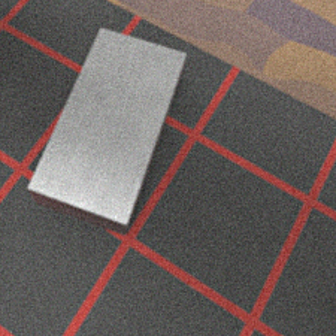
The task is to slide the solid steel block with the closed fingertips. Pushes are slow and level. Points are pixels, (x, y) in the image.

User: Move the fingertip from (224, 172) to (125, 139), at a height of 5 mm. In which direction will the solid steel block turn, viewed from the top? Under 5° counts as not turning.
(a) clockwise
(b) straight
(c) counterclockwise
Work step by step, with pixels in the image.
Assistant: In the image, it goes mostly left.
The center of mass is at (112, 127). Projected to the push's height, it's at (112, 133).
The push's line passes through the center of mass.
Pushing left, through the center of mass, slides it with almost no turn.
Answer: b
